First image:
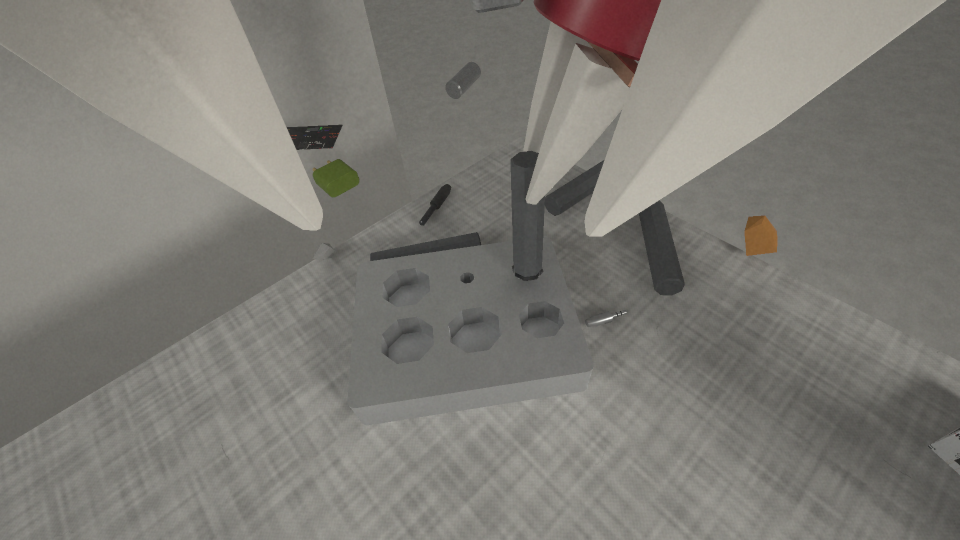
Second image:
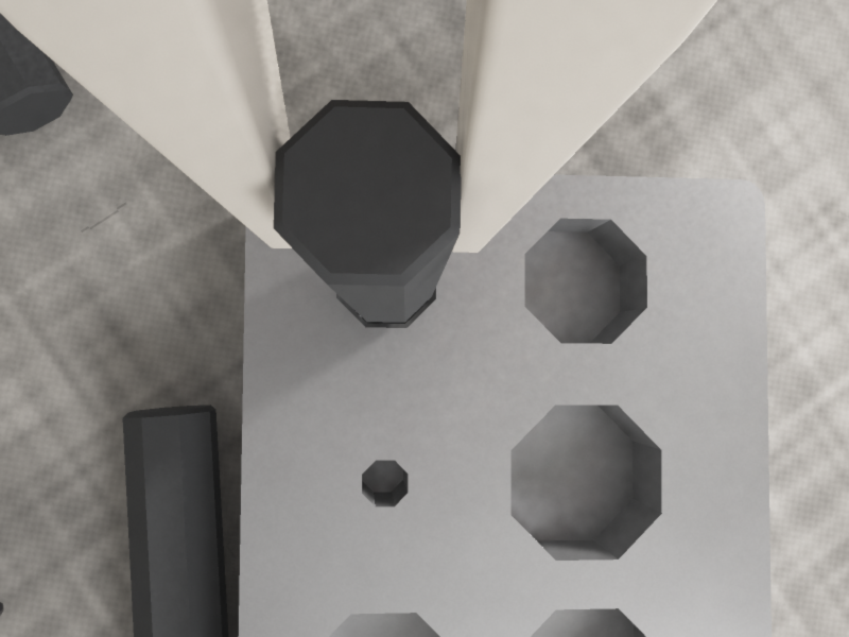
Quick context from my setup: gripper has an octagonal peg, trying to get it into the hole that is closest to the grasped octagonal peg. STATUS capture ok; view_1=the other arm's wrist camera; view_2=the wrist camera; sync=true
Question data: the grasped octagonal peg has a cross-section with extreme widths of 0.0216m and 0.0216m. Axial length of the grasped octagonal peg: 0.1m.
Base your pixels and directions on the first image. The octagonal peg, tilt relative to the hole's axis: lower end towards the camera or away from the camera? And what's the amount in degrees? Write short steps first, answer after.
Lower end at (527, 267)
50 mm back along its center line: (527, 219)
If it were straight, that would be at (528, 222)
The difference has a component of 2.7 px away from the camera
At about 0.95 px/mm, that's 2.7 / 0.95 = 2.8 mm
Its upper end leans asin(2.8 / 50) = 3° that way, so its lower end points towards the camera
Answer: towards, 3 degrees
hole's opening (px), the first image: (527, 268)
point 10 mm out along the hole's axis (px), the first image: (527, 260)
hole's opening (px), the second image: (386, 278)
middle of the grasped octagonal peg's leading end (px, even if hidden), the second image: (387, 277)
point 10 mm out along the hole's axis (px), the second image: (388, 273)
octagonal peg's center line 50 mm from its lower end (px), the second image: (380, 249)
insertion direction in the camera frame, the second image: [-0.08, 0.05, 1.00]
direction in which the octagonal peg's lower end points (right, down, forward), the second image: [-0.02, 0.05, 1.00]
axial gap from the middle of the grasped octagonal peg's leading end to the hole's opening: 1.7 mm
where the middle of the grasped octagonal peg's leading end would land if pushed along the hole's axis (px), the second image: (386, 278)
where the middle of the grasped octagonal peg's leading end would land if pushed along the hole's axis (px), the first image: (527, 268)
